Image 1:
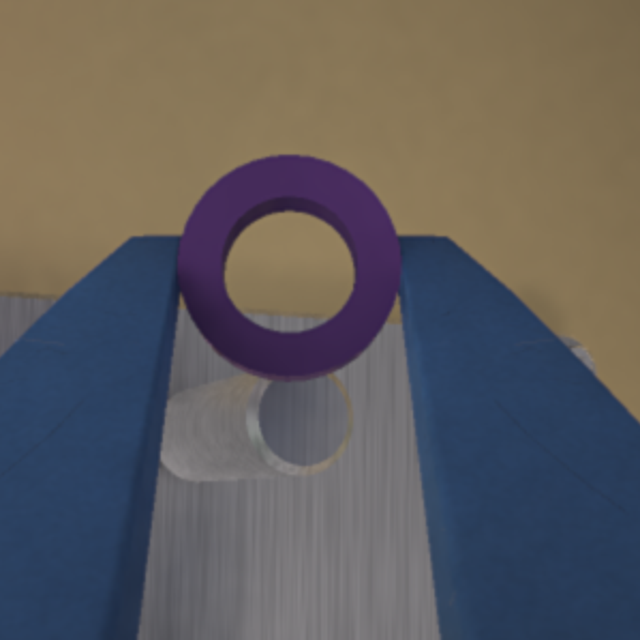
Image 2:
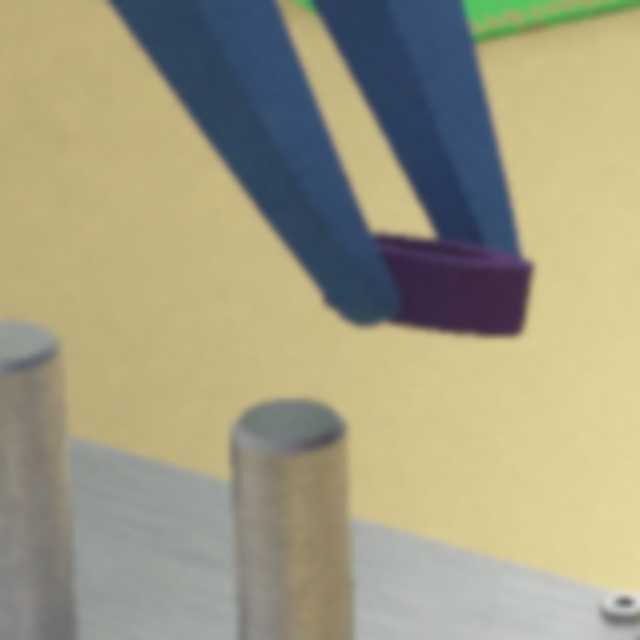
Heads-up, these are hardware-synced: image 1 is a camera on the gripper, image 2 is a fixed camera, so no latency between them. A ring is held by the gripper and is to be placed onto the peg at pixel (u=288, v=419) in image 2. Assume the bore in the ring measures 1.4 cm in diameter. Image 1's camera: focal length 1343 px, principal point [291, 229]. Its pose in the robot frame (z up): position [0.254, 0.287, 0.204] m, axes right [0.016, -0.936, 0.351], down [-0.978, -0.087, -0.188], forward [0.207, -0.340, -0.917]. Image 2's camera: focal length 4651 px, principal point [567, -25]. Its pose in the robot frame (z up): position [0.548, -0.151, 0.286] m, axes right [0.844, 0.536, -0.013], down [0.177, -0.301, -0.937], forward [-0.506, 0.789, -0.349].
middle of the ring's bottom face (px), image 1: [289, 275]
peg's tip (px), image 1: [303, 416]
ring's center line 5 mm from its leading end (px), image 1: [289, 268]
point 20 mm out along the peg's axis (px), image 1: [373, 404]
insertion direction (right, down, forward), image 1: [-0.35, 0.19, 0.92]
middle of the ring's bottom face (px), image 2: [422, 318]
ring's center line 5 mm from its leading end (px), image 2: [429, 274]
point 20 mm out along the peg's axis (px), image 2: [282, 256]
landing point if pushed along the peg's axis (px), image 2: [425, 424]
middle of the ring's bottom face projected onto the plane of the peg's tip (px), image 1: [250, 292]

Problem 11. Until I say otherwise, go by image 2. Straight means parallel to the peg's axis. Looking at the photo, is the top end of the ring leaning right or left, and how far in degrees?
Right, 11°

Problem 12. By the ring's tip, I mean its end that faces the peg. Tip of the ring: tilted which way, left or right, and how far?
11° to the left

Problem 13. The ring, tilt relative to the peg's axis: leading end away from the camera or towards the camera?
towards

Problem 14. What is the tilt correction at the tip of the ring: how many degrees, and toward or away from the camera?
18° away from the camera

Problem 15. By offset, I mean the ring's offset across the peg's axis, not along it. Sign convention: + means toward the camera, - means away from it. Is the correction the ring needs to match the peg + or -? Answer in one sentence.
The correction is -.

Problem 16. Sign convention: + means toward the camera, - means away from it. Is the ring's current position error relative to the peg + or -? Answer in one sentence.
The error is +.

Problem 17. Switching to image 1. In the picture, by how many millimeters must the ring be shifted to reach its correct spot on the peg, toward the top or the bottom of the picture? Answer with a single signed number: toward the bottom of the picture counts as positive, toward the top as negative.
+15.5 mm
